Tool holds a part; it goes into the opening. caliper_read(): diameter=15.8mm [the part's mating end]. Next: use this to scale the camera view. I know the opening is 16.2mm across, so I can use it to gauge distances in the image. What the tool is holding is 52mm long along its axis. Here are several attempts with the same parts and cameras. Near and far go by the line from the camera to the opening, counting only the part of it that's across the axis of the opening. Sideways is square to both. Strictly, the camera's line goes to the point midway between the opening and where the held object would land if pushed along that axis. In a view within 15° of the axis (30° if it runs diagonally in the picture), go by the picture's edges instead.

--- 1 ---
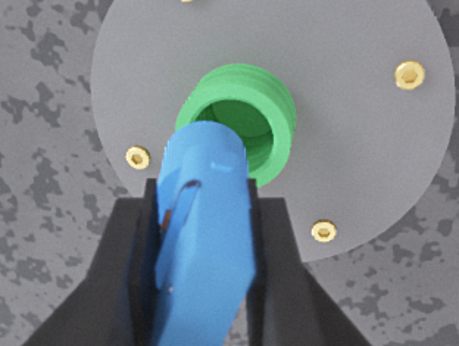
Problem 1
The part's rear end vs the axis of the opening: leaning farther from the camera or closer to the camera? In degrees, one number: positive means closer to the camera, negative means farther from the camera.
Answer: 8
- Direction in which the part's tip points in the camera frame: [0.00, -0.47, 0.88]

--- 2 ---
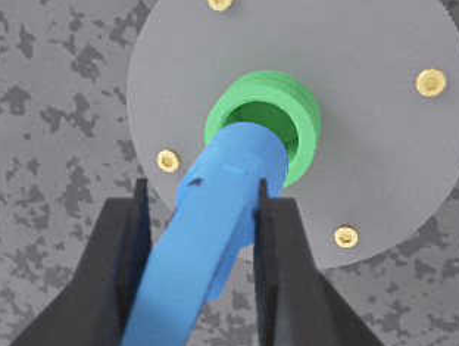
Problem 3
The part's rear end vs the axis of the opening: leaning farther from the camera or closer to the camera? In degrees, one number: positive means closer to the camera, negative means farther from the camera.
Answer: 0
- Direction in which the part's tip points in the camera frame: [0.25, -0.46, 0.85]

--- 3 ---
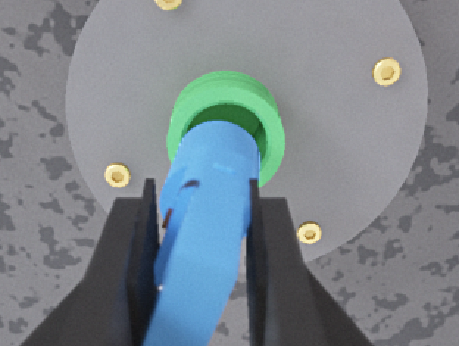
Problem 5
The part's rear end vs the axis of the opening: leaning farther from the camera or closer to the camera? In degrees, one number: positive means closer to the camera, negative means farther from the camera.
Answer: 0
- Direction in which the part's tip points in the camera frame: [0.09, -0.48, 0.87]

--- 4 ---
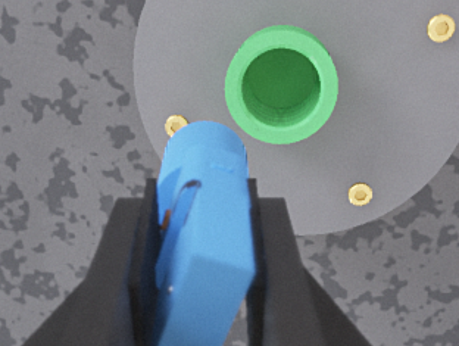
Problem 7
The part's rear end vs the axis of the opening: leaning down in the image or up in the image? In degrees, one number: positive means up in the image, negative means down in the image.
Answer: -5
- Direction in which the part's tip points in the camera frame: [0.00, -0.47, 0.88]

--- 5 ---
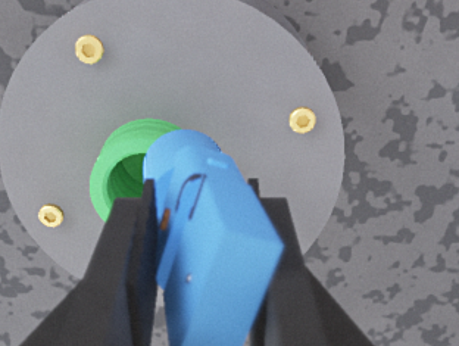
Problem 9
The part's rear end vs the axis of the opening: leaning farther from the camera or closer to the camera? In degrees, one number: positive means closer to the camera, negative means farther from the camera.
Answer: 6
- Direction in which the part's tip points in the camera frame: [-0.15, -0.40, 0.91]

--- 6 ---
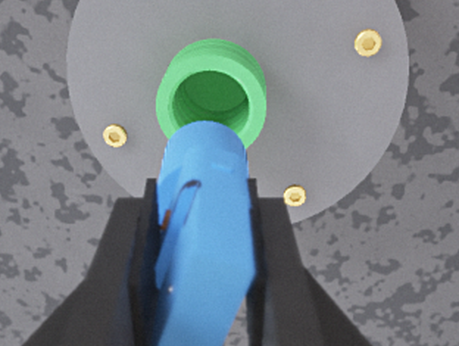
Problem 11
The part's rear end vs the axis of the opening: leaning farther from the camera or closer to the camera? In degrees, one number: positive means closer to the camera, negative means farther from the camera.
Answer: 4
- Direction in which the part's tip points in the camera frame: [0.00, -0.47, 0.88]

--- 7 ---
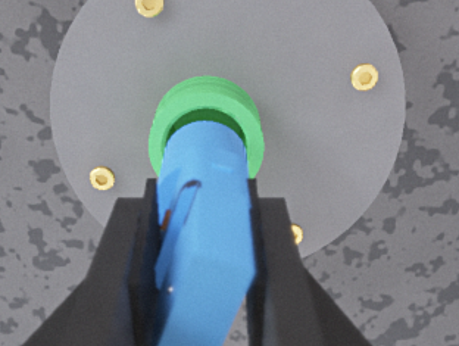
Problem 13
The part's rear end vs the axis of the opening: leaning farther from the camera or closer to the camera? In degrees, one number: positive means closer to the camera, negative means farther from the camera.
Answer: 0
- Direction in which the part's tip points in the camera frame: [0.00, -0.47, 0.88]

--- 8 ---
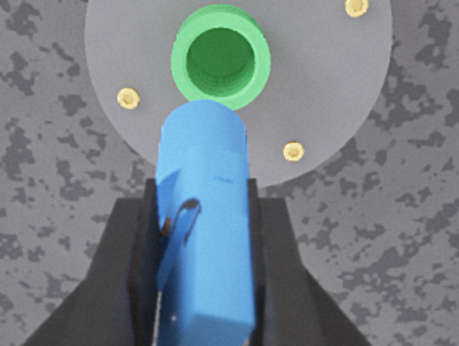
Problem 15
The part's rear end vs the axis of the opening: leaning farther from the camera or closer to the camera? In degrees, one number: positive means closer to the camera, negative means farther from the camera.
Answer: -13
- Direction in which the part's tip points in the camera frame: [-0.01, -0.66, 0.75]
